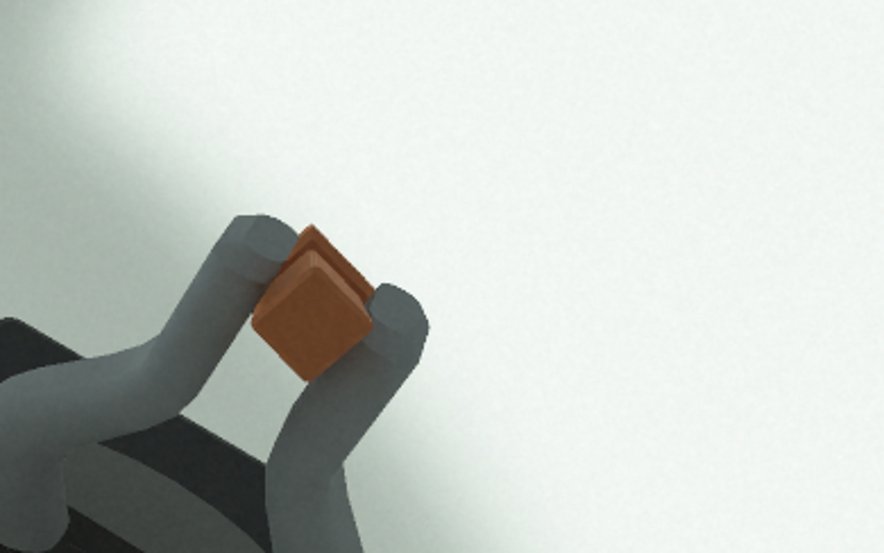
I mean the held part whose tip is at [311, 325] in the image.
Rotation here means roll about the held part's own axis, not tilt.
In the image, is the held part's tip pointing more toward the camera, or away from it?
Toward
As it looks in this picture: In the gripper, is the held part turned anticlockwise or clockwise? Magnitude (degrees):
16 deg clockwise
